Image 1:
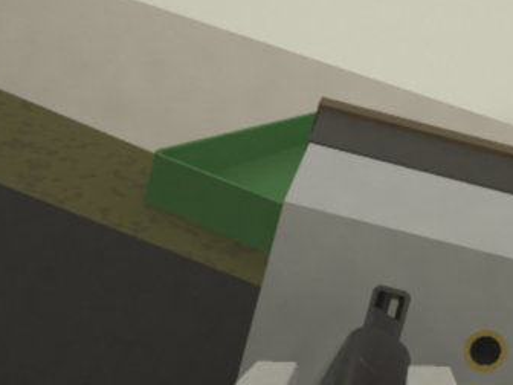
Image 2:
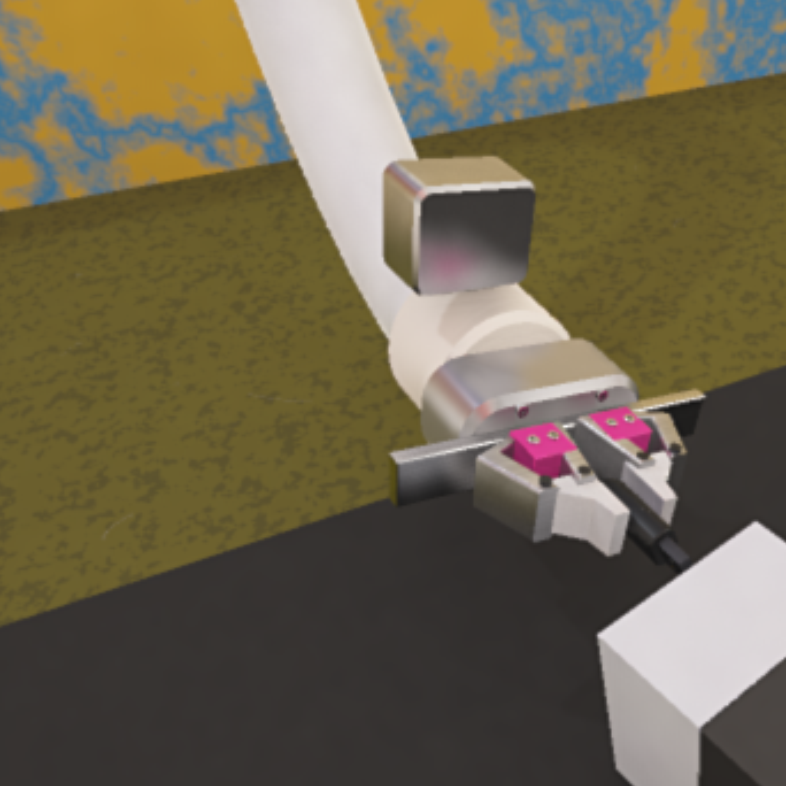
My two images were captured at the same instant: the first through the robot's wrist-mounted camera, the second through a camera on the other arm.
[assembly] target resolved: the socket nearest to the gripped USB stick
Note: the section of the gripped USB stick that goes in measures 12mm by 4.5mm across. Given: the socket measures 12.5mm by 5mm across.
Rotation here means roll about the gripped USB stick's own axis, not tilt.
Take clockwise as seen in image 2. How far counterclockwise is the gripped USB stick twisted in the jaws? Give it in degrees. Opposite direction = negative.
31
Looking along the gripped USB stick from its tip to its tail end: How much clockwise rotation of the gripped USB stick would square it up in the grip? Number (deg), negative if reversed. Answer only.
31
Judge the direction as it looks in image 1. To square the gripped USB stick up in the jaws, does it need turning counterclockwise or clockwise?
Counterclockwise
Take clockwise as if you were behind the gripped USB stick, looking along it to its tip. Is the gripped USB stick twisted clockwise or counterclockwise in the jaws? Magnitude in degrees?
31 degrees clockwise
